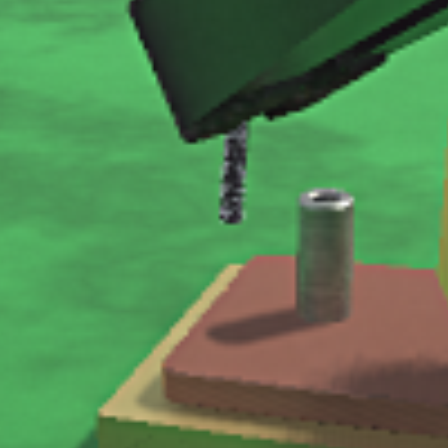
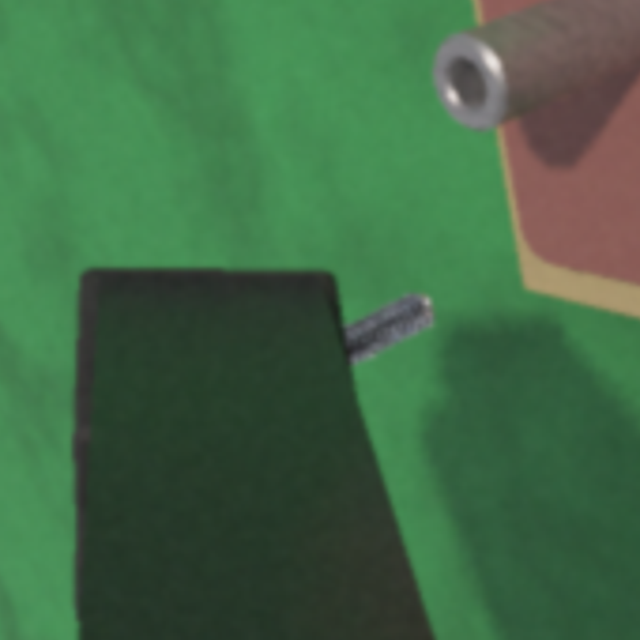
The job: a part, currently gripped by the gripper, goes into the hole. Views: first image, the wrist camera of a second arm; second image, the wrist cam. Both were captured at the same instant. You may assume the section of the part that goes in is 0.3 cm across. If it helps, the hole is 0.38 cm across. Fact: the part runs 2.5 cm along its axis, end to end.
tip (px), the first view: (230, 220)
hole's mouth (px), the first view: (325, 196)
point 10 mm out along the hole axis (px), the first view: (325, 121)
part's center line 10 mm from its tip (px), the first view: (236, 140)
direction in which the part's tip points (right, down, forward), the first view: [-0.04, 0.97, 0.25]
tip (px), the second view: (421, 308)
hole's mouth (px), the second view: (465, 84)
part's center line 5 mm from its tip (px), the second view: (375, 332)
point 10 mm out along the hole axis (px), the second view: (357, 127)
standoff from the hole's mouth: 2.5 mm
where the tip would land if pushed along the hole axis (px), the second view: (445, 297)
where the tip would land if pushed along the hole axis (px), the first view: (230, 239)

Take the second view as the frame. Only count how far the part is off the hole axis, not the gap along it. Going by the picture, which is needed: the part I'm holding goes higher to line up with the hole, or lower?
higher

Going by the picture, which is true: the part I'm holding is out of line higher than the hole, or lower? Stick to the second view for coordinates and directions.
lower

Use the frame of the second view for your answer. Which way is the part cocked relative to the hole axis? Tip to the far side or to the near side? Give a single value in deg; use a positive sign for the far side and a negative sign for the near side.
+4

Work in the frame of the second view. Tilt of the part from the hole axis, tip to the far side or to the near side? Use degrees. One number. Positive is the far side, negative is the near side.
+4

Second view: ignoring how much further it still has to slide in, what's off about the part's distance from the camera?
it's too far

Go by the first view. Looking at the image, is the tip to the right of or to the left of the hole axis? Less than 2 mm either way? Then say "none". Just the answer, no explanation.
left
